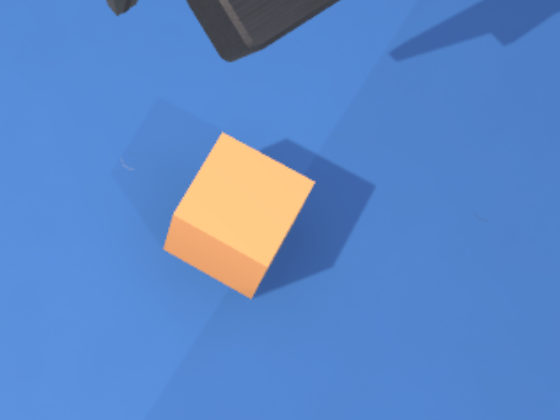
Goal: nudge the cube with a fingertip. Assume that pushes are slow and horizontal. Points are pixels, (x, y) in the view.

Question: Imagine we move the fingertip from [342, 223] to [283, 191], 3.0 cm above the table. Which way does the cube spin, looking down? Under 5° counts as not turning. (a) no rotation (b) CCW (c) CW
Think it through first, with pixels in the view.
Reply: In the view, it goes mostly left.
The center of mass is at [237, 216]. Projected to the push's height, it's at [239, 210].
The push's line passes above the center of mass.
Pushing left, above the center of mass, turns it counterclockwise.
Answer: b
